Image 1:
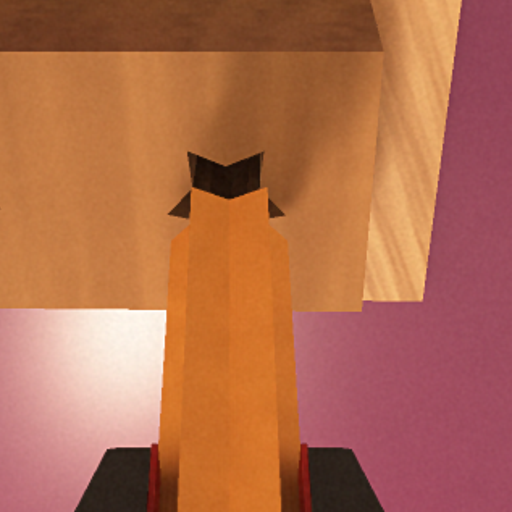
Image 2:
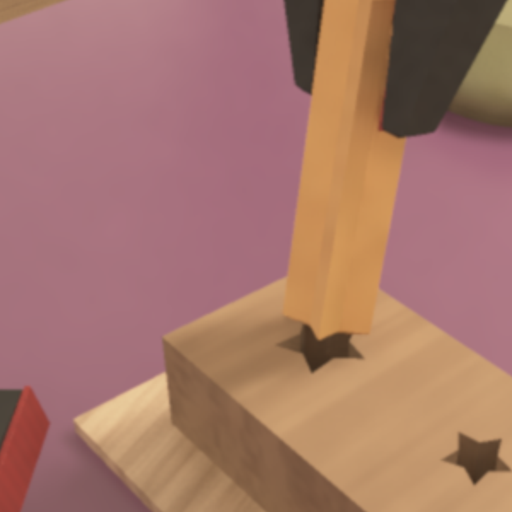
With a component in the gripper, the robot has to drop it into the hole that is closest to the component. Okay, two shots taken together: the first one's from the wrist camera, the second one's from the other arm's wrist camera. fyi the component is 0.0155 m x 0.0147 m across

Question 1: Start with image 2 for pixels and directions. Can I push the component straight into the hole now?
No. Swing the component's rear end 6.7° to the left and 8.6° nearer to the camera, pivoting on its tip. Shift the component 0.9 mm to the left and 1.5 mm nearer to the camera. Then guide it straight in.
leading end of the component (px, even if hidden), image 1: [229, 221]
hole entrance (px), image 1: [226, 197]
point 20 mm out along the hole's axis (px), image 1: [219, 281]
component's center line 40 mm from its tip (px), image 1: [229, 477]
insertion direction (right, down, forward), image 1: [0.03, -0.59, 0.80]
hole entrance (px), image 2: [323, 342]
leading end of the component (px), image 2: [328, 321]
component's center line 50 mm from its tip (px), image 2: [374, 37]
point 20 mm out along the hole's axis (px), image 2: [324, 248]
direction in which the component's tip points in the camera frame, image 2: [-0.19, 0.88, 0.44]
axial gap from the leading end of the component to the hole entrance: 3.5 mm
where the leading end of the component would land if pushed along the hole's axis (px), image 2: [328, 337]
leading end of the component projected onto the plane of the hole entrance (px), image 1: [230, 208]
